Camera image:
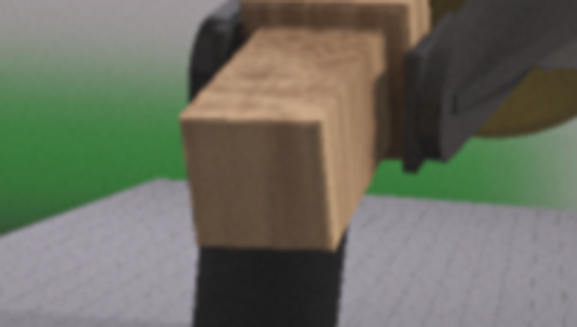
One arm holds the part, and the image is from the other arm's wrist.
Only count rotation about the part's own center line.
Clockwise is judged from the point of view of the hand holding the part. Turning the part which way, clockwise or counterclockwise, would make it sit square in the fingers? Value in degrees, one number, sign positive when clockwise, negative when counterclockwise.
-4

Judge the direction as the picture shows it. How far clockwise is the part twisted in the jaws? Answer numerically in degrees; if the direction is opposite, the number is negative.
-4

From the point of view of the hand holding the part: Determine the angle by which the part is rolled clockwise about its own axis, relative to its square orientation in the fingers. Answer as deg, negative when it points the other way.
+4
